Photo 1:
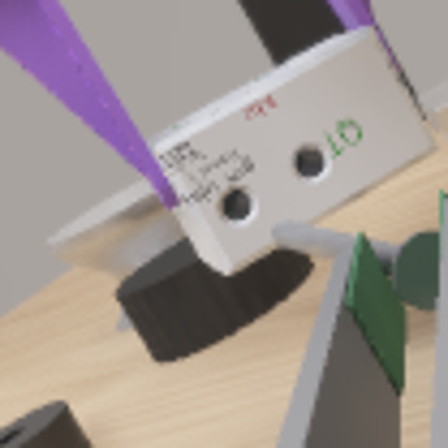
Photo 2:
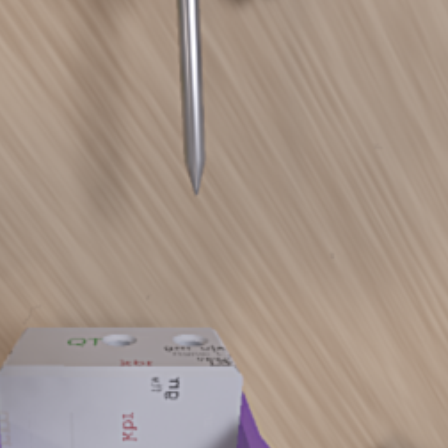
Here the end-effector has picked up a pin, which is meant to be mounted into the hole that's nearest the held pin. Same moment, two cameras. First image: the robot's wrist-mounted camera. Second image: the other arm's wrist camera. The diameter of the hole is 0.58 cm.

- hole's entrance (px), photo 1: [237, 205]
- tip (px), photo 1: [273, 230]
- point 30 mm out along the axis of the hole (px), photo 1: [264, 213]
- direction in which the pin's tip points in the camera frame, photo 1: [-0.44, 0.03, 0.90]
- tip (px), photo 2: [196, 195]
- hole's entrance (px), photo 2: [190, 340]
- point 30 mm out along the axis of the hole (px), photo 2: [197, 201]
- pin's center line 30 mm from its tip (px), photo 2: [189, 34]
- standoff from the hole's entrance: 31.1 mm
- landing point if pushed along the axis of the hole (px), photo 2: [189, 335]
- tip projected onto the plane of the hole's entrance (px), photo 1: [245, 220]
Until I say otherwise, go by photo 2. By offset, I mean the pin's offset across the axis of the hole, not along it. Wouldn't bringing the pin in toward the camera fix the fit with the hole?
Yes
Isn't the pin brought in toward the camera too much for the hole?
No
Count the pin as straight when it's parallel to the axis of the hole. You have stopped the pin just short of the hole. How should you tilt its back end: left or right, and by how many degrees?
Right, 6°
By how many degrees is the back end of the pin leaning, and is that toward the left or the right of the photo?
6°, toward the left.
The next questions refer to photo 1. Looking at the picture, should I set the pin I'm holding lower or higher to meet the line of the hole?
higher
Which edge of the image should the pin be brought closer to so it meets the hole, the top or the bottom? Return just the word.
top
